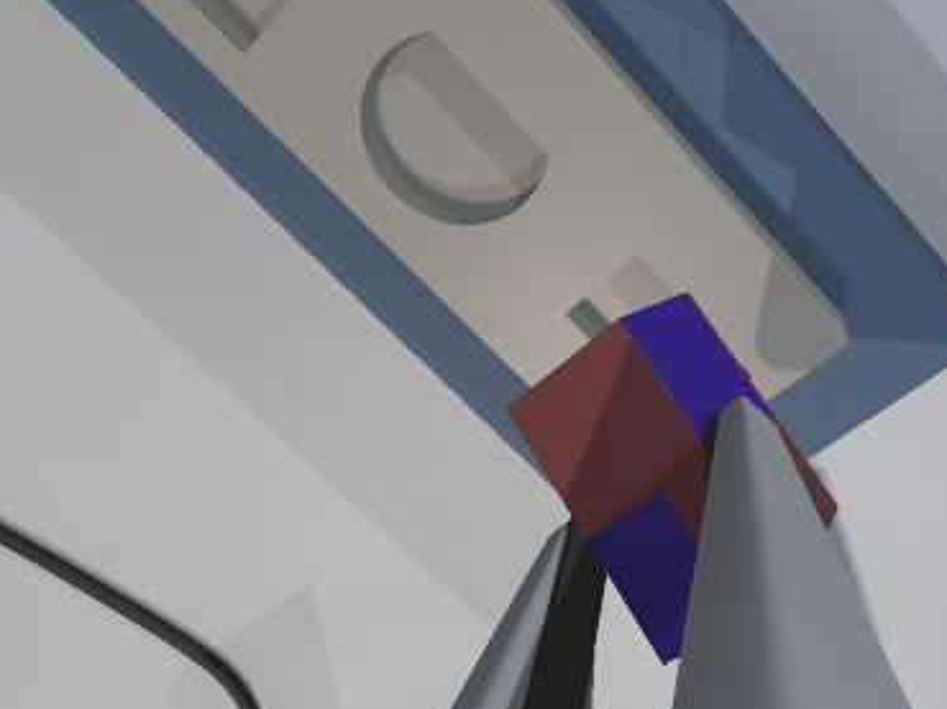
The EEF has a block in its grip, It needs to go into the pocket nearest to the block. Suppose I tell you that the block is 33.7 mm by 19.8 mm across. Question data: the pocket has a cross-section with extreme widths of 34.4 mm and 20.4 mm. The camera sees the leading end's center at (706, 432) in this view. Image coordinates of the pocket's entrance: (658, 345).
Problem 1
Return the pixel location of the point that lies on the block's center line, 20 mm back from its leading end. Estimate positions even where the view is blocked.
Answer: (641, 491)
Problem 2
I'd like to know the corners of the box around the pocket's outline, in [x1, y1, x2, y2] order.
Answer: [564, 253, 752, 430]
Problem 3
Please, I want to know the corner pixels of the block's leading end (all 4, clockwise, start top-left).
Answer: (591, 367), (688, 291), (839, 506), (724, 573)
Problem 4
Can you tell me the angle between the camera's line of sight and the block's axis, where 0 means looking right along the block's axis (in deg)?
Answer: 29°
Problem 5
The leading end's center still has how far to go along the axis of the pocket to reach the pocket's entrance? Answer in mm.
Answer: 44 mm
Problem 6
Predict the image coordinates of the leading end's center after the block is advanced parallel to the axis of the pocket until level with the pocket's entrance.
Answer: (726, 299)
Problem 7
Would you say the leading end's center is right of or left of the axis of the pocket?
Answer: Right
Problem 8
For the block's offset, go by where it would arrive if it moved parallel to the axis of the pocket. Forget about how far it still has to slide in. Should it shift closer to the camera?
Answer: No
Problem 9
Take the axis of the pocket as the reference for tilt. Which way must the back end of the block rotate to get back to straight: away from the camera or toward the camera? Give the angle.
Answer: Away from the camera, 10°
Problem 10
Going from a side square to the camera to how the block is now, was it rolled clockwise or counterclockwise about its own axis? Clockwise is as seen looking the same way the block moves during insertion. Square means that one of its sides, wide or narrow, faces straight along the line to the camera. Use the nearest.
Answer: Clockwise
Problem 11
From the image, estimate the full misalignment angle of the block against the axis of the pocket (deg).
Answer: 22°
